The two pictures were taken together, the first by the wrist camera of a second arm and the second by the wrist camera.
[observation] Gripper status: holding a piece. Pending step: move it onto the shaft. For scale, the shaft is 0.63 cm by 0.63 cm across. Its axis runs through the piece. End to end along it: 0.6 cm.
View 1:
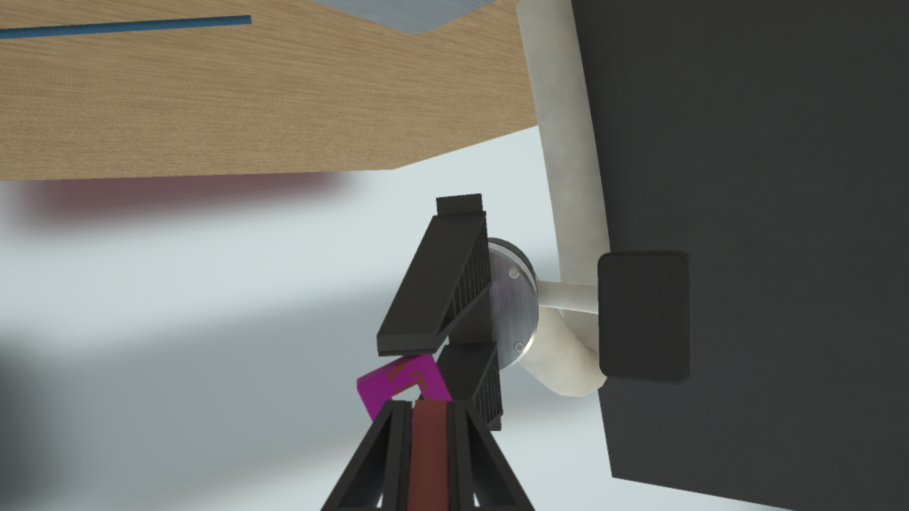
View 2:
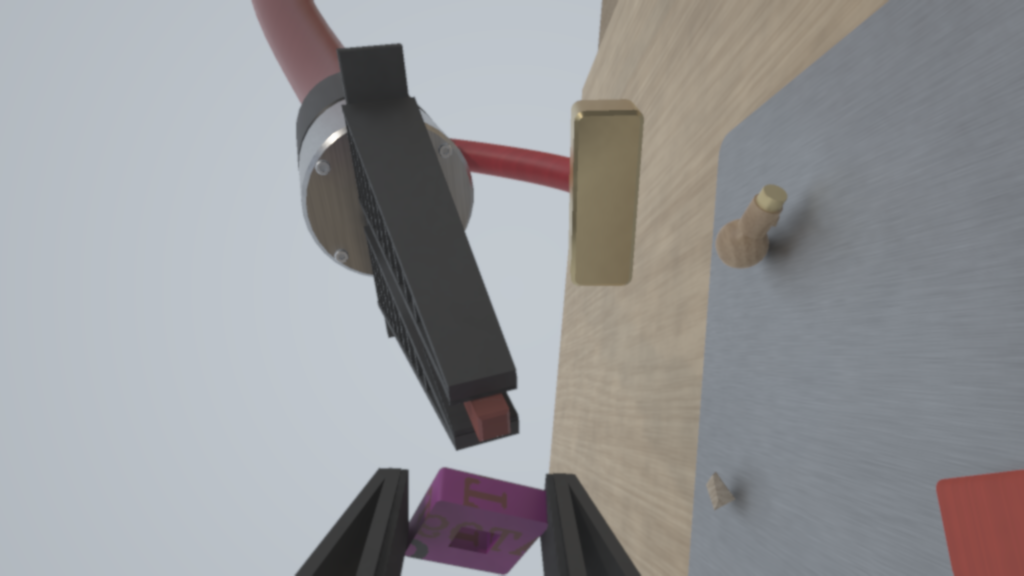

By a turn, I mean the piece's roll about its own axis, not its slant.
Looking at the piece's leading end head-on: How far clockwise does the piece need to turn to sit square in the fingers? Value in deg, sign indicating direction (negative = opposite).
19

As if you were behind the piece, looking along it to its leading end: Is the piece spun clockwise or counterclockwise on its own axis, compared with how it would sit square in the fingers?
Clockwise

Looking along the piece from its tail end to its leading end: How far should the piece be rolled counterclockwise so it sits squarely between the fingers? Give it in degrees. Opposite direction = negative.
19

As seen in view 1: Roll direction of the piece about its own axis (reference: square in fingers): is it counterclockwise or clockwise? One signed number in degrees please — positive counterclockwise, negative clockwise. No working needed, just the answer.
19
